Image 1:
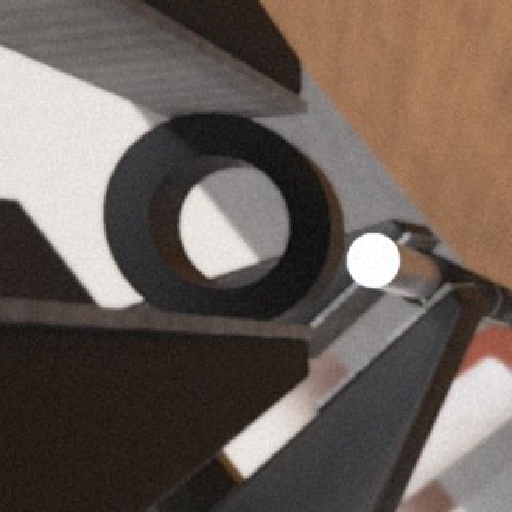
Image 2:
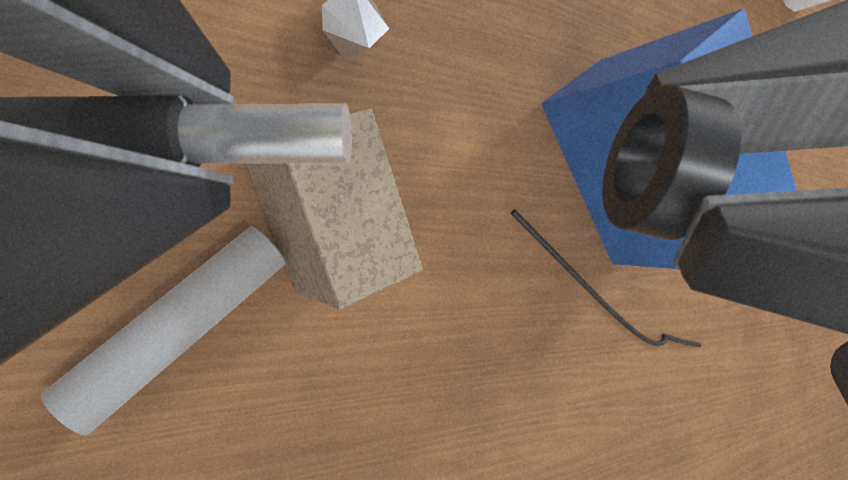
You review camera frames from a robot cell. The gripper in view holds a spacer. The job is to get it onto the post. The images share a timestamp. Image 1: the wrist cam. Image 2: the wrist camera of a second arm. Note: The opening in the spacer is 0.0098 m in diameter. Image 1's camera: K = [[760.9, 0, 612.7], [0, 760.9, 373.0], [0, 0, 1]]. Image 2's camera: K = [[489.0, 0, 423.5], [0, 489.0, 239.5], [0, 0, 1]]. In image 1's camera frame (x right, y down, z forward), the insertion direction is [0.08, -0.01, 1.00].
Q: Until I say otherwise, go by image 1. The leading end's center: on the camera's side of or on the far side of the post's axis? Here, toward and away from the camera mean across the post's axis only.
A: Camera's side
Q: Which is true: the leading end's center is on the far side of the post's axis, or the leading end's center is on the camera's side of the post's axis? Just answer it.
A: Camera's side
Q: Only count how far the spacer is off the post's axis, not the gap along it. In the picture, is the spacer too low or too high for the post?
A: It's too low in the picture.
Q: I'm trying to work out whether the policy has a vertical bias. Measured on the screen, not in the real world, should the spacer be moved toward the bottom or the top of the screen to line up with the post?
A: Top
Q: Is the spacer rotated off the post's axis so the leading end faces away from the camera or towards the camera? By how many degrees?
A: 14° away
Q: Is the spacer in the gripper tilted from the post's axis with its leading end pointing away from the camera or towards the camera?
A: Away
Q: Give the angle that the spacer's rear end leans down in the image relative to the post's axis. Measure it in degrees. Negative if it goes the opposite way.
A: 1
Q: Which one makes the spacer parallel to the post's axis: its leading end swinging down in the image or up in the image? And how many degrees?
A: 1° down
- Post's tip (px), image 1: [373, 260]
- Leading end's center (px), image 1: [244, 229]
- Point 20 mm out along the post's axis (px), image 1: [292, 231]
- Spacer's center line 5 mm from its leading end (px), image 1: [223, 223]
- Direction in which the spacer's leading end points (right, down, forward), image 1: [-0.15, -0.10, 0.98]
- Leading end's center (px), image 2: [637, 157]
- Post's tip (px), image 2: [346, 133]
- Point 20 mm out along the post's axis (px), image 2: [529, 132]
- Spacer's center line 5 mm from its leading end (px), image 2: [679, 168]
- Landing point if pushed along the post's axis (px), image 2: [347, 158]
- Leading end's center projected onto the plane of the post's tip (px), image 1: [389, 275]
